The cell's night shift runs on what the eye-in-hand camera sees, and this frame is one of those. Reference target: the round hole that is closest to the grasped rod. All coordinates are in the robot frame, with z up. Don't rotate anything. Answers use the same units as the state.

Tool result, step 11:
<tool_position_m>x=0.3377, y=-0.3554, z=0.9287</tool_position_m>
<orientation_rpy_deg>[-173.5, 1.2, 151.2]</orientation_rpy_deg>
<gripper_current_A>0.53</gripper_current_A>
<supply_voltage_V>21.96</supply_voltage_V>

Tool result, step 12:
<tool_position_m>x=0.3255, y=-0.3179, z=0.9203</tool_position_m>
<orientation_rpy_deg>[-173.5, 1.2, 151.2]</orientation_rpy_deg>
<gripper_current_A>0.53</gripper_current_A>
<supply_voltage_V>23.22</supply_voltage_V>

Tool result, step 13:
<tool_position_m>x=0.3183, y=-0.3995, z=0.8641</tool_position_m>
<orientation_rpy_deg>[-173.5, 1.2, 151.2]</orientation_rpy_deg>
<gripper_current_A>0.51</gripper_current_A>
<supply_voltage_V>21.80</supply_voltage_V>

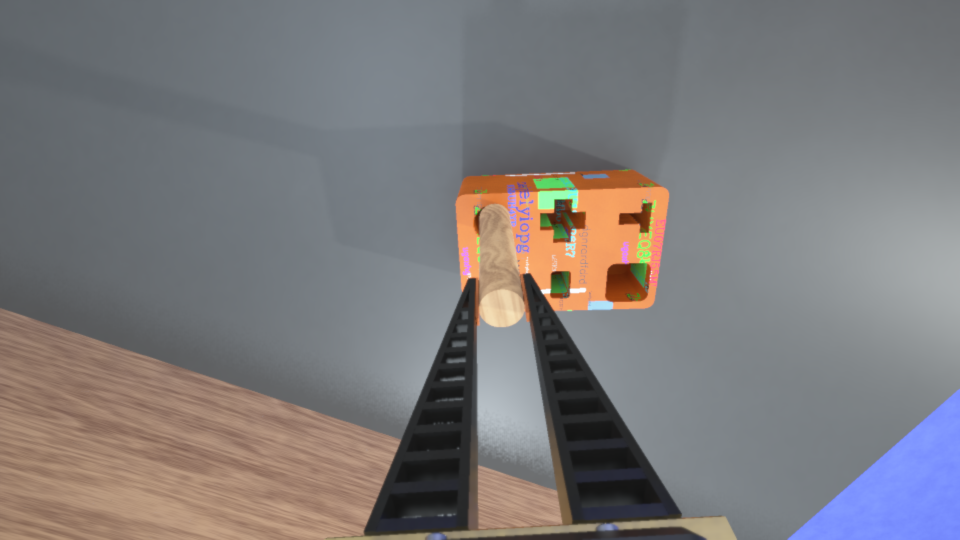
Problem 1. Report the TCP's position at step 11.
x=0.3377, y=-0.3554, z=0.9287
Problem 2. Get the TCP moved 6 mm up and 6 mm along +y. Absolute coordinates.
x=0.3183, y=-0.3935, z=0.8701
